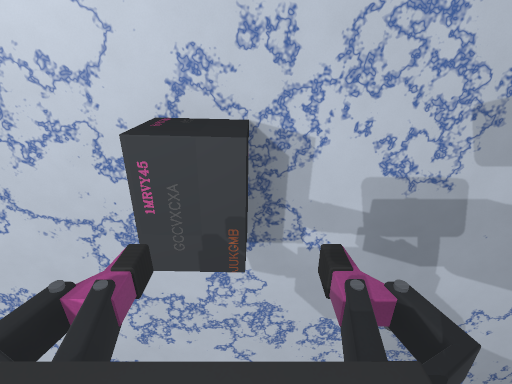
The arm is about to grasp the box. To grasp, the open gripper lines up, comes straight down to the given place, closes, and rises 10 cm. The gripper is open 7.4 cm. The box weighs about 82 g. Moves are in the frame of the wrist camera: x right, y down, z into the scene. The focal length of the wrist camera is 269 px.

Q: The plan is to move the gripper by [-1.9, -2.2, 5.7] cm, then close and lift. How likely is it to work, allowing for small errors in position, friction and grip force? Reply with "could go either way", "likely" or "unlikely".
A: unlikely

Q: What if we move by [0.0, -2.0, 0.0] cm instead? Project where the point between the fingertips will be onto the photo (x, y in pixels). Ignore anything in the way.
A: [235, 214]

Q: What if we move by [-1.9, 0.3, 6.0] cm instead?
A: [214, 240]

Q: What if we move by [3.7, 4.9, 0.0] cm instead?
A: [320, 368]

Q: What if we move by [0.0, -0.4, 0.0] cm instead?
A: [235, 249]

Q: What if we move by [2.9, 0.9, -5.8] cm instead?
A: [343, 362]

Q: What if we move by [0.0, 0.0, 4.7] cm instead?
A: [241, 239]

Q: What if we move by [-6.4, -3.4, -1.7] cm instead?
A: [62, 180]
